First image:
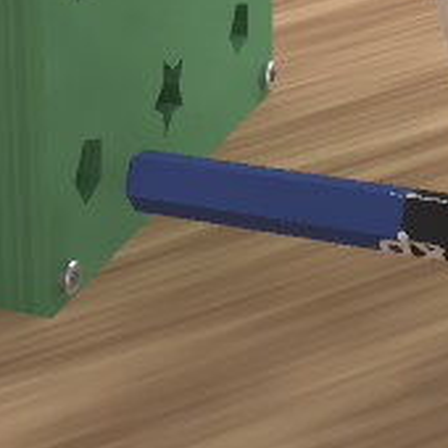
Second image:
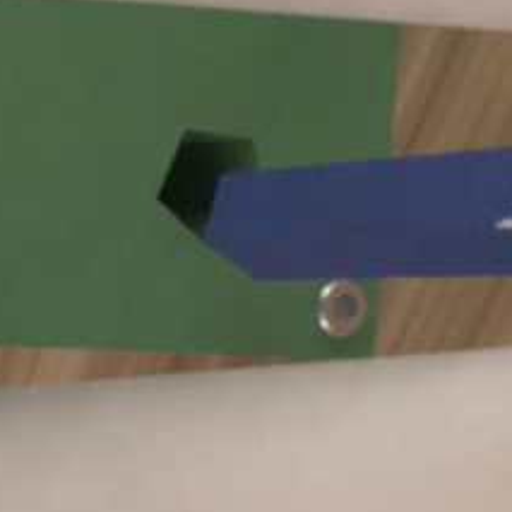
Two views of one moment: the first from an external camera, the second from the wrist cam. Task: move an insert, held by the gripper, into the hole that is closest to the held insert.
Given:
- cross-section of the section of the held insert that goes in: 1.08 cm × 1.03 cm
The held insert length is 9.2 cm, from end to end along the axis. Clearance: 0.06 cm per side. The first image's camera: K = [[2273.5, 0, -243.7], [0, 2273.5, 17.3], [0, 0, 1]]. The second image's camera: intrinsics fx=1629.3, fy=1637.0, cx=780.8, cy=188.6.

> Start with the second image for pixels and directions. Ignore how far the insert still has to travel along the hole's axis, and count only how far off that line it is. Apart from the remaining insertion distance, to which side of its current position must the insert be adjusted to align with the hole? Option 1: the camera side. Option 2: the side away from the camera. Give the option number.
2
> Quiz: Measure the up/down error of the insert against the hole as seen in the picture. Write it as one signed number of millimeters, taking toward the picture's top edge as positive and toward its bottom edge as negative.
-4 mm
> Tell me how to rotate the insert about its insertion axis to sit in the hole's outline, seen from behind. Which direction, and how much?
Clockwise, 6.2 degrees
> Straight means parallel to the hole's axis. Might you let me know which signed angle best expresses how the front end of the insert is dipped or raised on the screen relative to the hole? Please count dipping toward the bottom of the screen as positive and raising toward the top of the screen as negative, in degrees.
+1.7°
